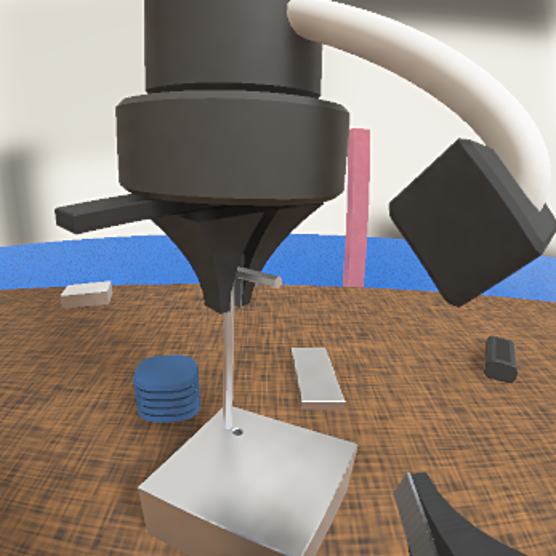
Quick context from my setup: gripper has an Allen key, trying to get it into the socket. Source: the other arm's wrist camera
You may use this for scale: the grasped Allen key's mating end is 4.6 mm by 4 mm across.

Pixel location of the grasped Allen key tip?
[227, 427]
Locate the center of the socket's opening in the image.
[237, 431]
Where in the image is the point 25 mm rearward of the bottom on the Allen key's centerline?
[228, 380]
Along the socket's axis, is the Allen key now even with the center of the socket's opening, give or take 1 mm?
Yes
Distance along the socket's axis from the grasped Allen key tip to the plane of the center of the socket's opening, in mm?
0 mm
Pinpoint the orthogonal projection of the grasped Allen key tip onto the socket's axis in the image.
[237, 431]
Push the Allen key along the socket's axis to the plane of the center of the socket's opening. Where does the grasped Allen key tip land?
[227, 427]
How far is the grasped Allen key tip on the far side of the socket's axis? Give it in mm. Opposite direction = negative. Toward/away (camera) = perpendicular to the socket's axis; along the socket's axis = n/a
3
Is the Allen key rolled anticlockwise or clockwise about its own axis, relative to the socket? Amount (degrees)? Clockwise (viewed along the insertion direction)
Can't tell exactly from this view: somewhere between 41 degrees clockwise and 21 degrees anticlockwise. I'd look again from closer, or from another side.
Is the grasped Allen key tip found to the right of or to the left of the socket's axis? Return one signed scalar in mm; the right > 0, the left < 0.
-5
